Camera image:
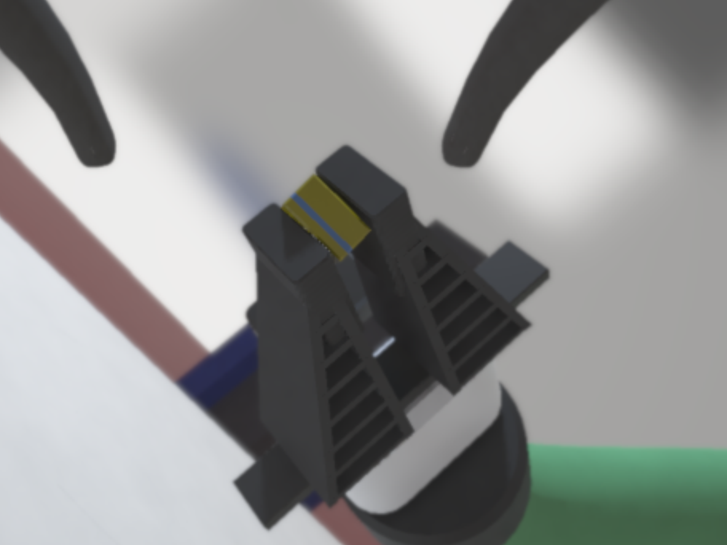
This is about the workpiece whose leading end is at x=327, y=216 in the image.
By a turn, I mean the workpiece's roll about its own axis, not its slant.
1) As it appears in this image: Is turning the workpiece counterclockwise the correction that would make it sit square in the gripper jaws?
No
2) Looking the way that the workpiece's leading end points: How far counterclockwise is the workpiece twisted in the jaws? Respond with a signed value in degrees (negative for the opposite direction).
-6
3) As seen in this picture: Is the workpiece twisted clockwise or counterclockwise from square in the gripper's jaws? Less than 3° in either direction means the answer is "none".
Counterclockwise
